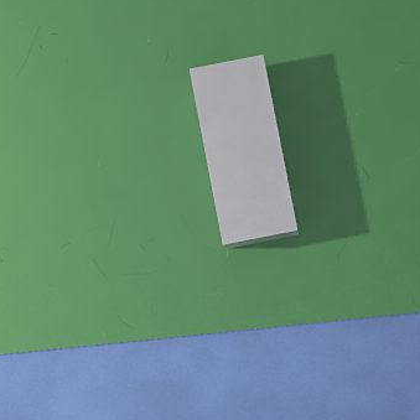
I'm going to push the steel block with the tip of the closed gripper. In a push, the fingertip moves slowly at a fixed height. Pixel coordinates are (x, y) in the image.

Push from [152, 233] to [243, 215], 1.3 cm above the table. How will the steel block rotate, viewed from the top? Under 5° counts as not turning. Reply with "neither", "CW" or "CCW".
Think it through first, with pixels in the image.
In the image, it goes mostly right.
The center of mass is at [244, 153].
The push's line passes below the center of mass.
Pushing right, below the center of mass, turns it counterclockwise.
Answer: CCW
